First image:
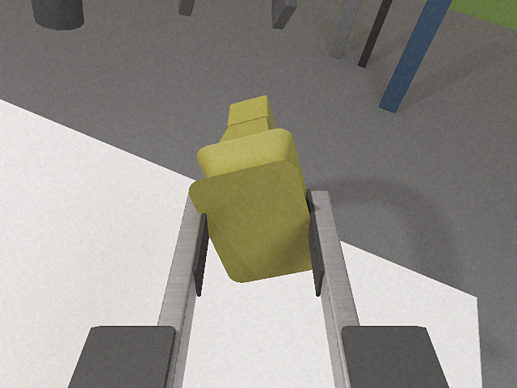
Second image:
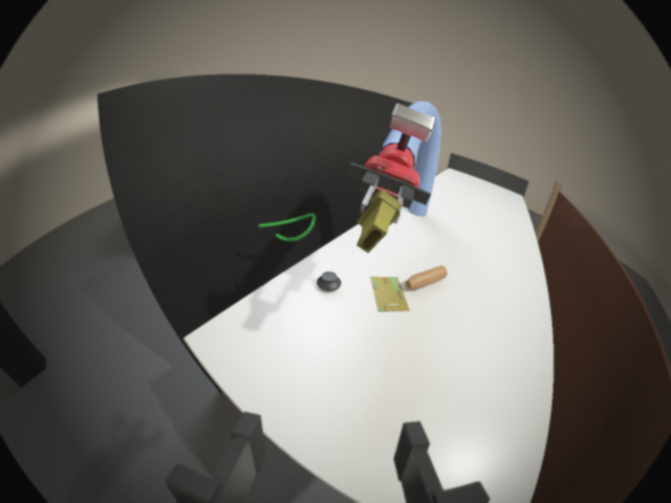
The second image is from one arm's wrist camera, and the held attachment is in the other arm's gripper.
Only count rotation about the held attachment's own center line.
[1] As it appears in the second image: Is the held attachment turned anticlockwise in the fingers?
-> no
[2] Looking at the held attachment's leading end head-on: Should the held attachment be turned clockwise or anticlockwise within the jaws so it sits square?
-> anticlockwise
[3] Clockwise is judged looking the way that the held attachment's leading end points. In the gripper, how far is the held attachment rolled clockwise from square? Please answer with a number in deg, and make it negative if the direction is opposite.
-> -16
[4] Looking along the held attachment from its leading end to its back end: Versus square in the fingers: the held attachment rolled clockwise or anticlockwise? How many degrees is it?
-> clockwise, 16°
